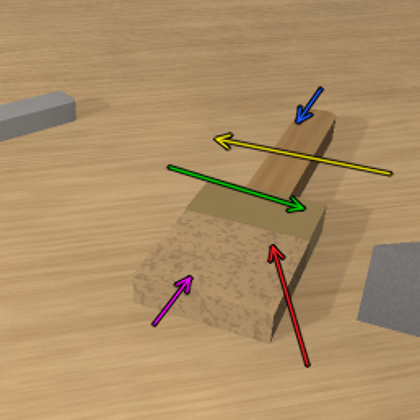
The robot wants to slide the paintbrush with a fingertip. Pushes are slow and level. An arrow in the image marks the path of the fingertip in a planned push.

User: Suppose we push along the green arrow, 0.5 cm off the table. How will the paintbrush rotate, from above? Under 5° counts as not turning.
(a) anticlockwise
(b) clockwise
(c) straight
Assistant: b

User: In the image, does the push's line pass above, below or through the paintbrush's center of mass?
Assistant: Above it

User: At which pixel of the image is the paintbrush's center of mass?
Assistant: (261, 211)

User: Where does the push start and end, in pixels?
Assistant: From (169, 167) to (302, 208)
